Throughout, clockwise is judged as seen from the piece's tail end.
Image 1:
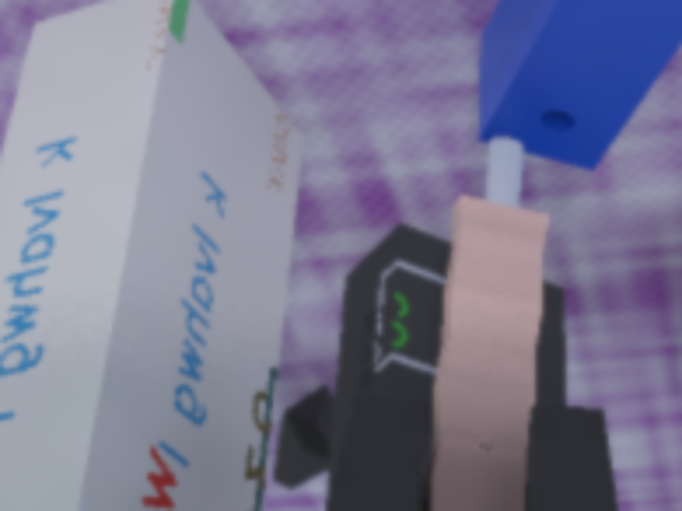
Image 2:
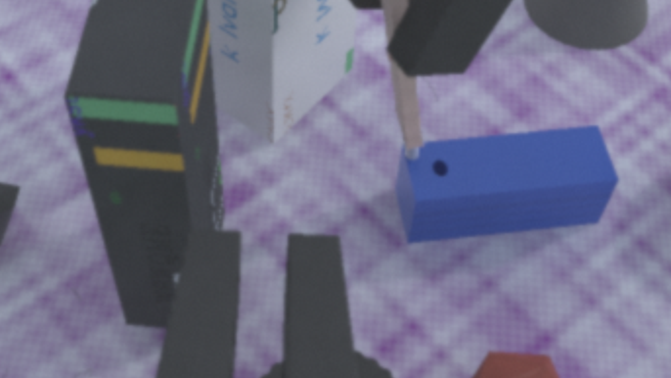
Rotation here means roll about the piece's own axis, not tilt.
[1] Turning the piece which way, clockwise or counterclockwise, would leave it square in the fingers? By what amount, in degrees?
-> 16 degrees counterclockwise
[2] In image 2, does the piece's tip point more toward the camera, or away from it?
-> away
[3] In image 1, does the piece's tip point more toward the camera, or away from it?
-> away
